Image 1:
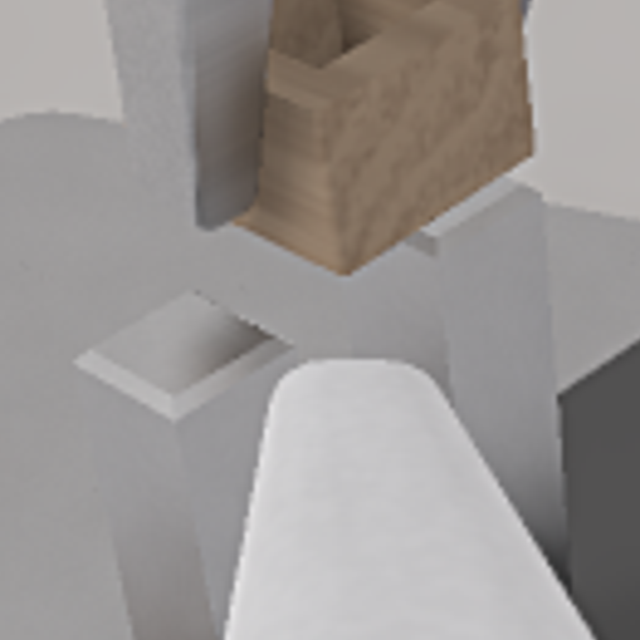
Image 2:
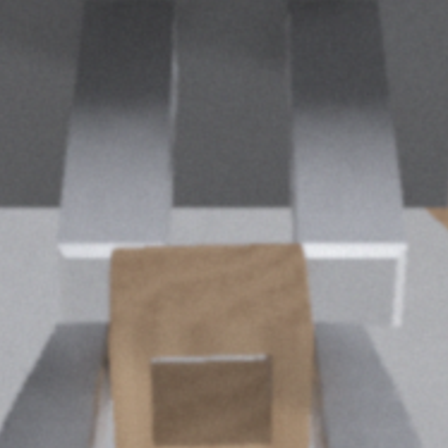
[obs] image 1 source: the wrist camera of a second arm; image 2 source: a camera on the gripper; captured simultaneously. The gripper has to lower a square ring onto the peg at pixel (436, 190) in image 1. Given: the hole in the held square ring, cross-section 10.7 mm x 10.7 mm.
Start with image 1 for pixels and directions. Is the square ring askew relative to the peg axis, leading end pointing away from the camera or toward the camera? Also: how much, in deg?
away, 1 deg
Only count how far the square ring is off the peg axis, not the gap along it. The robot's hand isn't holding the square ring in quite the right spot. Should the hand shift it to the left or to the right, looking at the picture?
It should shift it to the right.
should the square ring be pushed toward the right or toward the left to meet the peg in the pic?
toward the right
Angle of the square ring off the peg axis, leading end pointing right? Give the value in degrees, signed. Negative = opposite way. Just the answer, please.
+2
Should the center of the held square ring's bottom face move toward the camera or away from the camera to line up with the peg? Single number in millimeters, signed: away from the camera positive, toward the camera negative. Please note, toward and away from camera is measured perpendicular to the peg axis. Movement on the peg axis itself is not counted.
+7.8
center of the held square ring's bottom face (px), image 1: (350, 172)
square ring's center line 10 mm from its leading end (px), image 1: (327, 33)
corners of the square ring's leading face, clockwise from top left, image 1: (160, 192), (355, 75), (542, 153), (345, 282)
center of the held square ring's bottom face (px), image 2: (208, 317)
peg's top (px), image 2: (112, 292)
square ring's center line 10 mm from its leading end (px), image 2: (211, 389)
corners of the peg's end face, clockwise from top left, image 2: (65, 257), (155, 257), (157, 325), (70, 325)
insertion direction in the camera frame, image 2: [0.00, -0.66, 0.75]
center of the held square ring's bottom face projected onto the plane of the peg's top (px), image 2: (208, 273)
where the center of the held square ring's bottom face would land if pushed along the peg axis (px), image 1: (361, 261)
